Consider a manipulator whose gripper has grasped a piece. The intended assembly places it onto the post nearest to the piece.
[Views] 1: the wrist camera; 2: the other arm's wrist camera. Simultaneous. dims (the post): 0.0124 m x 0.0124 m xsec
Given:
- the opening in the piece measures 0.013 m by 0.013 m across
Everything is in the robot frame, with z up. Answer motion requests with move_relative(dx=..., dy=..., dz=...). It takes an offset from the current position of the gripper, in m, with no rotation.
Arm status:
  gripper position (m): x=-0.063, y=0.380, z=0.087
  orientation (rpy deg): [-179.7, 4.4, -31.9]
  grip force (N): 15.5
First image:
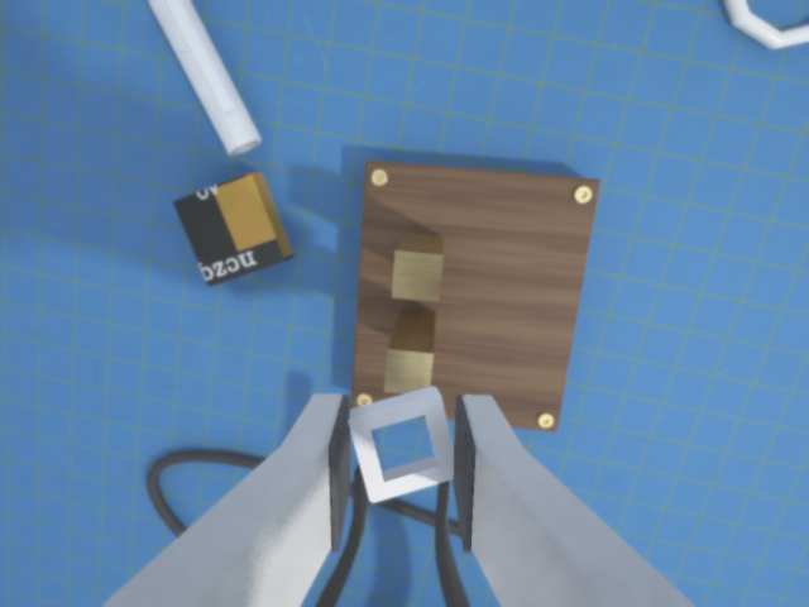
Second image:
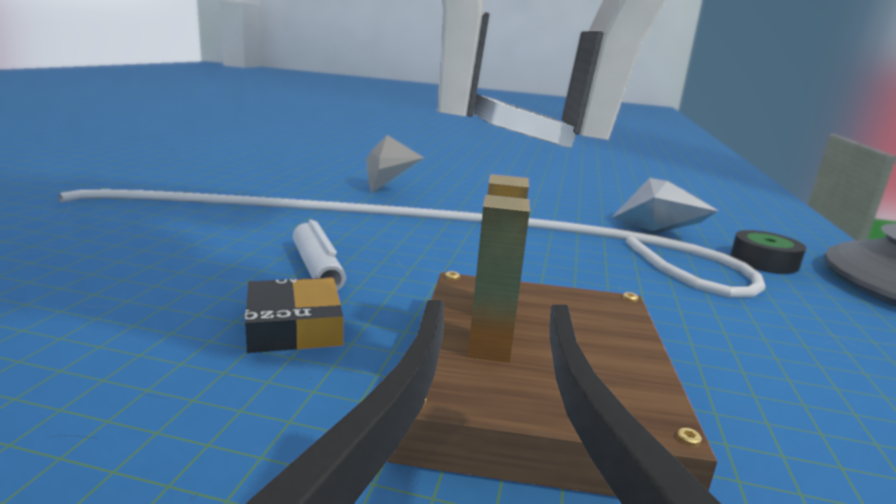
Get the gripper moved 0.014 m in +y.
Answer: move_relative(dx=0.000, dy=0.014, dz=0.000)
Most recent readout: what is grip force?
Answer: 15.5 N
